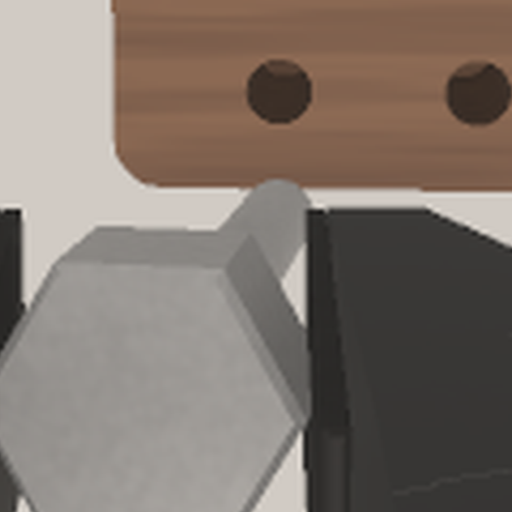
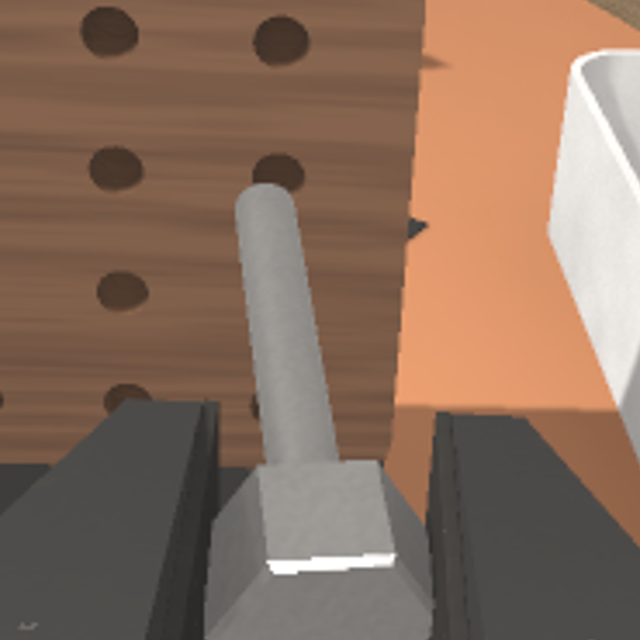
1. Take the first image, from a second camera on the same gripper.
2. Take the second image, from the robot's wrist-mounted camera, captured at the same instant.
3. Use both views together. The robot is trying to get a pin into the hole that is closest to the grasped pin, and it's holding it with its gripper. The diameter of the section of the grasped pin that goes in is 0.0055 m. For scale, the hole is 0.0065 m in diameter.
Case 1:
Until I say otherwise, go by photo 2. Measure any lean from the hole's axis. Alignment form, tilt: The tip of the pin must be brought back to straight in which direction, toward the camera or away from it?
The tip must be brought back 6° away from the camera.
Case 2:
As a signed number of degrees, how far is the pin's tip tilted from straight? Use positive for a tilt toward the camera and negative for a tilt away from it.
+6°
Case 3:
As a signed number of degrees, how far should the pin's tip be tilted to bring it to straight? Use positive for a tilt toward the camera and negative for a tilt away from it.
-6°
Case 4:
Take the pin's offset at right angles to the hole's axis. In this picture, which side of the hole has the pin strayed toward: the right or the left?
It has strayed toward the left.
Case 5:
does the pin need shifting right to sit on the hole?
yes
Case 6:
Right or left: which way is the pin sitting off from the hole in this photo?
left
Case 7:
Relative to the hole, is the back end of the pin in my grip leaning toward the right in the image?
Yes
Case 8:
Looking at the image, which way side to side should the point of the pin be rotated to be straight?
Right
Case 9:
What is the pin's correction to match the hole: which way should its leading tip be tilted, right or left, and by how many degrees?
Right, 6 degrees
